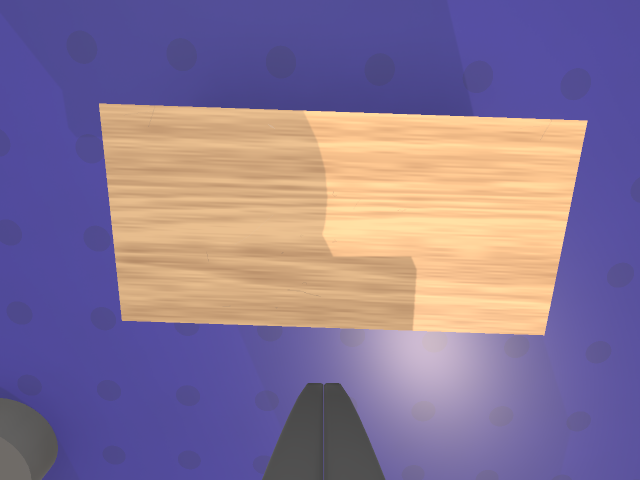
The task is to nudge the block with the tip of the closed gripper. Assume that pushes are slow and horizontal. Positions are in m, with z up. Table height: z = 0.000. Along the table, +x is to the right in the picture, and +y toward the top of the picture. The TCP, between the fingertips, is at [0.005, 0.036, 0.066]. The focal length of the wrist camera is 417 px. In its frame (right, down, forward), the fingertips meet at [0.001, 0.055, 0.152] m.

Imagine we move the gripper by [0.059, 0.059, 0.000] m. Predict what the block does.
It slides, and turns counterclockwise by about 25° (seen from above).
